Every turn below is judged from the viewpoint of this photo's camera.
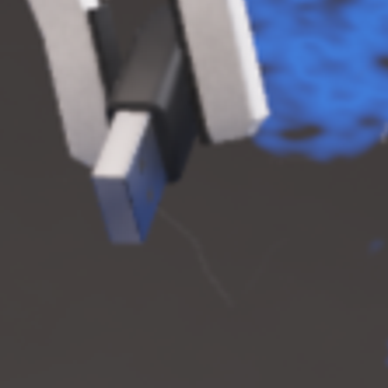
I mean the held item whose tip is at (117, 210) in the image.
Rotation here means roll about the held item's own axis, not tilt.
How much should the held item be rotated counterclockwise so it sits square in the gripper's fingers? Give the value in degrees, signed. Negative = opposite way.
13.2
